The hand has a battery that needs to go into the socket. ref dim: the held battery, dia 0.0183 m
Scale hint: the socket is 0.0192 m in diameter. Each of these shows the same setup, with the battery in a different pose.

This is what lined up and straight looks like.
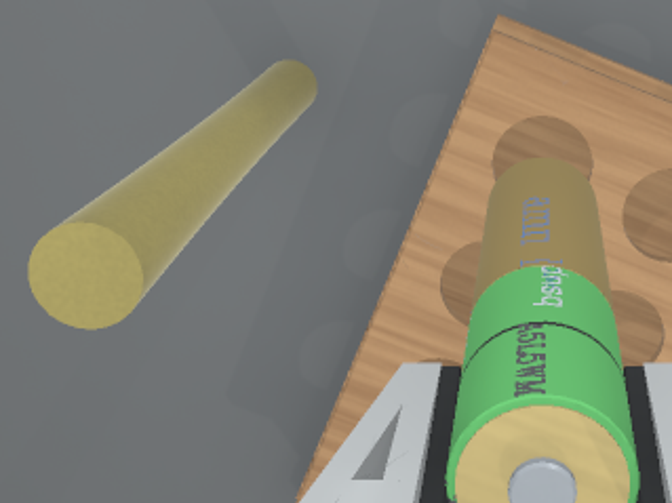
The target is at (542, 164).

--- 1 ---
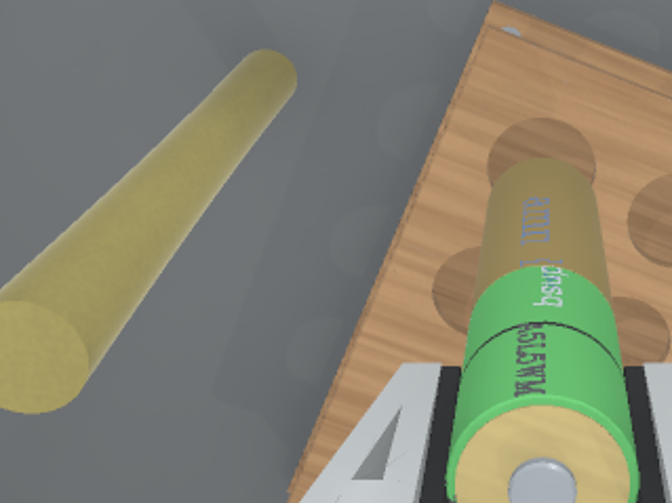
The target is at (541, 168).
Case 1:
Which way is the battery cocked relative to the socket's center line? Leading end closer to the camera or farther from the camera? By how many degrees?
5° farther
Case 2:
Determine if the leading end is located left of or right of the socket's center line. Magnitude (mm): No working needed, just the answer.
0.1 mm right
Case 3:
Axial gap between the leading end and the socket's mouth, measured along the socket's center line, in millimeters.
9.3 mm

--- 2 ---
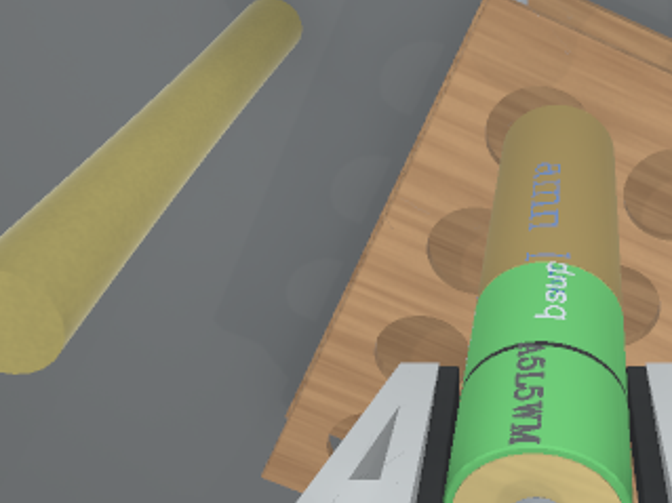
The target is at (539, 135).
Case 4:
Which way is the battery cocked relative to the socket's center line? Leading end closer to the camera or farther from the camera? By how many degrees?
2° closer
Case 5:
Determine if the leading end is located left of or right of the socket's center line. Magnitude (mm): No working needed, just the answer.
3.4 mm right
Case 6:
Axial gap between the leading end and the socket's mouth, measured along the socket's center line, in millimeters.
9.7 mm

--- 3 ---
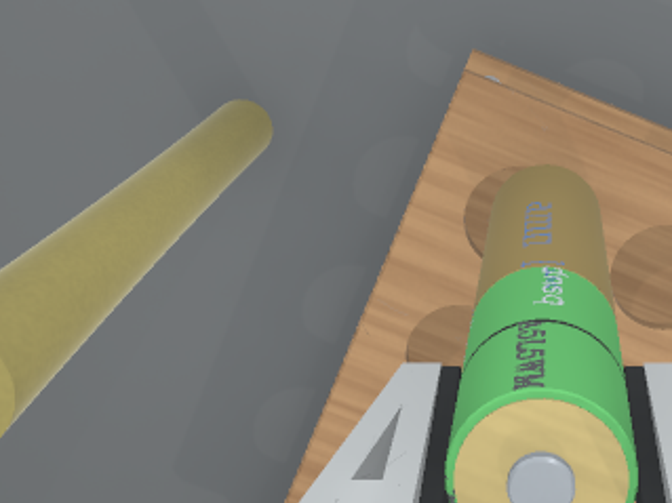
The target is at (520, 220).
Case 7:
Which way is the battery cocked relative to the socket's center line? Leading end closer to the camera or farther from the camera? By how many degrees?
1° farther
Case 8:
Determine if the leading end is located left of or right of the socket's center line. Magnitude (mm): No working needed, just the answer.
4.3 mm right
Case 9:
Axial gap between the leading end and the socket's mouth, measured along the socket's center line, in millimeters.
2.1 mm

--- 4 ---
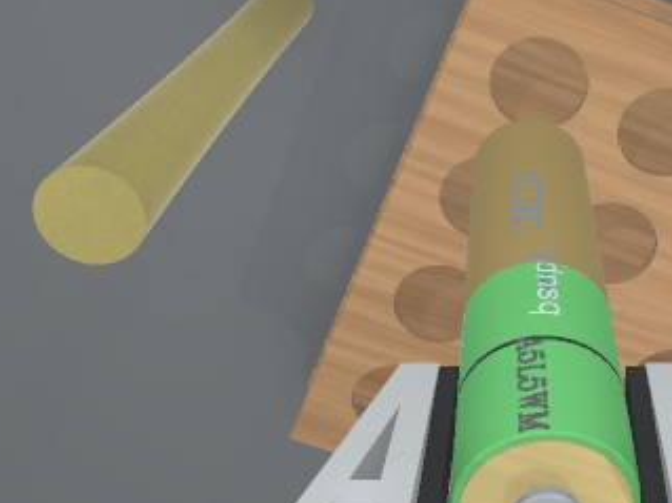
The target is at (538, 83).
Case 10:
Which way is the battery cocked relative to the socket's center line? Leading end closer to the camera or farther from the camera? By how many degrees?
1° closer
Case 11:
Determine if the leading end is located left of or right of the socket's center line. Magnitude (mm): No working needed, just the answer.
1.5 mm left
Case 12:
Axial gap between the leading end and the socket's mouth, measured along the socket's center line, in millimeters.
26.7 mm

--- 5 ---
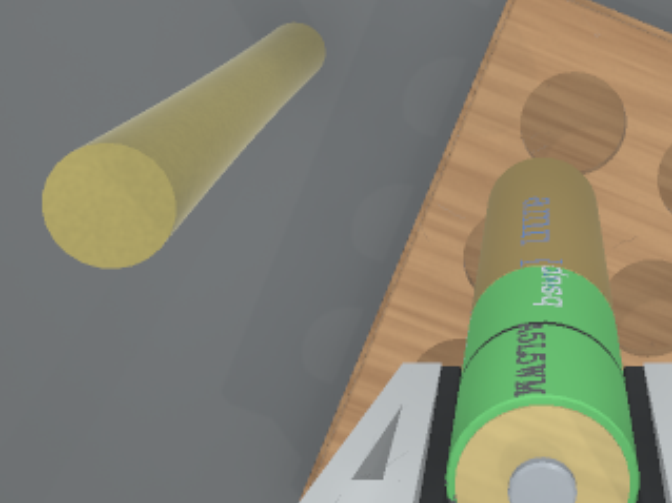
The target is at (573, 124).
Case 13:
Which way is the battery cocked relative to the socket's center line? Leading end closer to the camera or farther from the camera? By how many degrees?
1° closer
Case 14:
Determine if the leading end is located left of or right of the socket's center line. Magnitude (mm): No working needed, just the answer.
8.4 mm left
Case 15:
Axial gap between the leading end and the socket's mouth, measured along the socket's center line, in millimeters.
12.1 mm

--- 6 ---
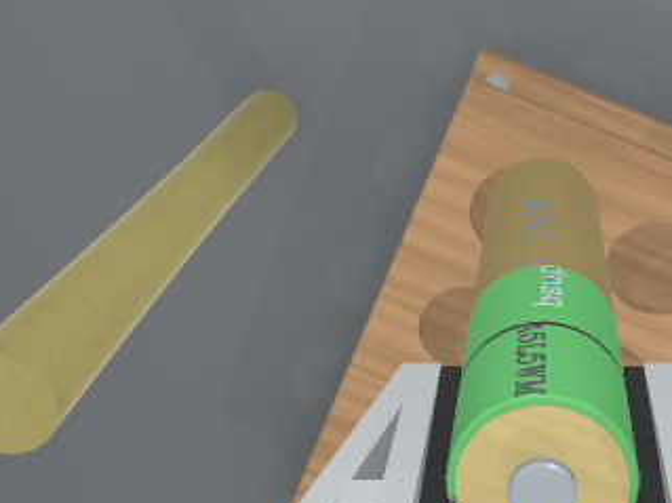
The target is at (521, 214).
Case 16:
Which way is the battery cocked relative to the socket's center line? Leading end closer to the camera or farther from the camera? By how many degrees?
6° farther
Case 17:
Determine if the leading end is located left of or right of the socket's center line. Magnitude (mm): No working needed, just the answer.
3.4 mm right
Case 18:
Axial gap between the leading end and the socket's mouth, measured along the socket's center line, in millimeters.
11.7 mm
